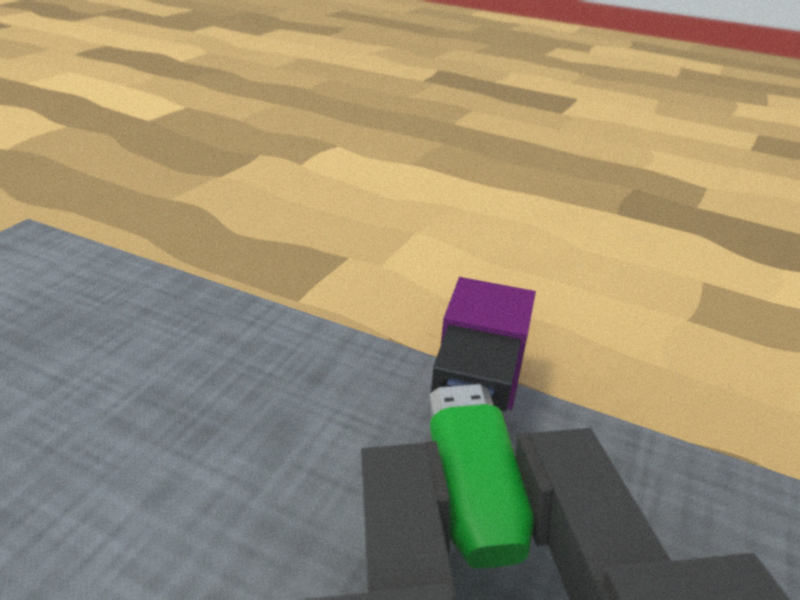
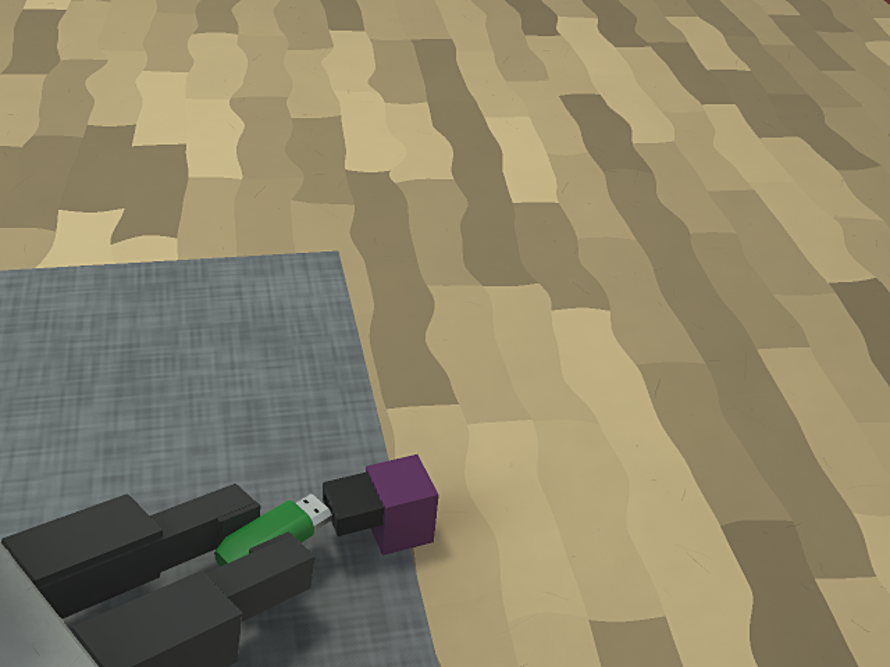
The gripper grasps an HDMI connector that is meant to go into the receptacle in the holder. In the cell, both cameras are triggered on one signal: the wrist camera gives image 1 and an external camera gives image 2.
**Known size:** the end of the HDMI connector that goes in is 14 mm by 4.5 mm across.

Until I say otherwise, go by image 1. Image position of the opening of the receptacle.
[469, 390]
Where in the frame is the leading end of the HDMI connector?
[458, 392]
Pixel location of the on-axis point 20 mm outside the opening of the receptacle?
[452, 451]
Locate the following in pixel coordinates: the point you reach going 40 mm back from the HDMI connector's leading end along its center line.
[495, 545]
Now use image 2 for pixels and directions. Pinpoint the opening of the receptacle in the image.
[329, 509]
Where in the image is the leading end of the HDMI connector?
[320, 504]
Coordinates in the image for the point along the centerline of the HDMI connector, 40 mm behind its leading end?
[229, 561]
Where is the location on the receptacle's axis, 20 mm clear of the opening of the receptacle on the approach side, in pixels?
[276, 522]
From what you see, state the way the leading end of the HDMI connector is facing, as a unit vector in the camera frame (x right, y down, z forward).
[0.73, -0.40, 0.56]
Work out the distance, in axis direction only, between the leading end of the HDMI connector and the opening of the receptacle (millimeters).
2.7 mm
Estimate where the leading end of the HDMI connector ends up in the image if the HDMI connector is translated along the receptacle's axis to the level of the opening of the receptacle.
[327, 503]
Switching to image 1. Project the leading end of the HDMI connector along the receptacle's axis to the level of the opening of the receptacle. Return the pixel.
[461, 384]
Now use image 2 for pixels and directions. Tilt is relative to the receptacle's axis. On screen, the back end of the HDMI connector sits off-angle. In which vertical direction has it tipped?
Down
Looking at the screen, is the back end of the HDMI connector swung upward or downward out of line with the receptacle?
downward
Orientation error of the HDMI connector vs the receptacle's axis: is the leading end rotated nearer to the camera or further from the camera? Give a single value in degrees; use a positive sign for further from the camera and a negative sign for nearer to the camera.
+13
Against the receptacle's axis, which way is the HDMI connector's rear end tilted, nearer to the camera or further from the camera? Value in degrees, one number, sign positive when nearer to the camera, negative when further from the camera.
+13
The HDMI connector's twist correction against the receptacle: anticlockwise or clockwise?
The twist correction is clockwise.
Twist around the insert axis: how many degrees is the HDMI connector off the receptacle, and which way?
4°, counterclockwise
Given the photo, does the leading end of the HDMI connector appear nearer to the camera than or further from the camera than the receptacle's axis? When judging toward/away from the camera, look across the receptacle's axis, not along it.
further
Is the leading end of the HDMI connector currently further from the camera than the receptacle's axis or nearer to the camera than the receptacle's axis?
further
